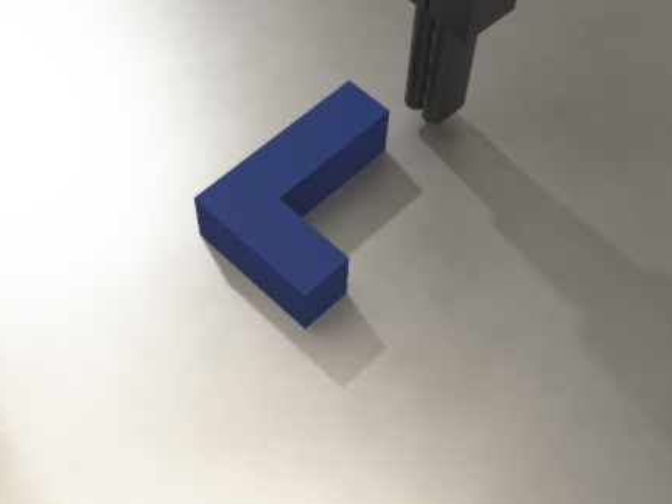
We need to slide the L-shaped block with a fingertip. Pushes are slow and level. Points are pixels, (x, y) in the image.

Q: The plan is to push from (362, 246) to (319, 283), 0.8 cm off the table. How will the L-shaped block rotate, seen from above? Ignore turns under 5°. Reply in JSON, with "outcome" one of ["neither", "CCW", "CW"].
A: {"outcome": "CW"}
